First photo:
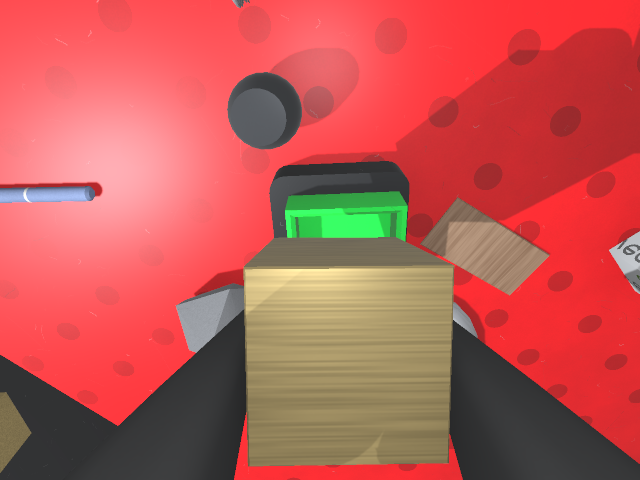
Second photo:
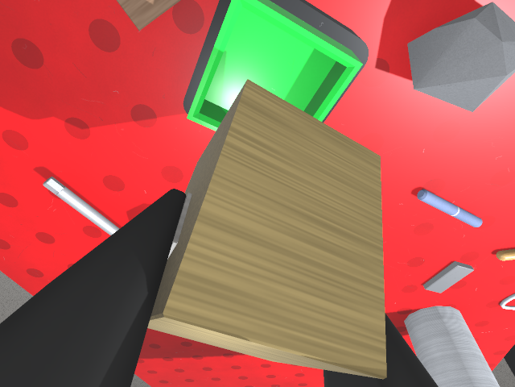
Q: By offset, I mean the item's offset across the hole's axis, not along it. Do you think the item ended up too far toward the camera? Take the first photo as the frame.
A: Yes

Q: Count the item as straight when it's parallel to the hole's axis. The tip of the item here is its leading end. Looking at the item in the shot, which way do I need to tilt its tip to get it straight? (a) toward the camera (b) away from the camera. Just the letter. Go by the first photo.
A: a

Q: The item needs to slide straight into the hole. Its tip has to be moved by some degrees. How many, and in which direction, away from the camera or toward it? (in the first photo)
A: 20 degrees, toward the camera.

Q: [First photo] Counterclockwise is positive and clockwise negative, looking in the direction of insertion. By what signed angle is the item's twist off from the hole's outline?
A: -2°

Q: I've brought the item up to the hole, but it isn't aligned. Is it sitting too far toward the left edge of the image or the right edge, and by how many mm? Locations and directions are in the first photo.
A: The left edge, 6.3 mm

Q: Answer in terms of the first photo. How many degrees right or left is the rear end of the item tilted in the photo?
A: 3° right.
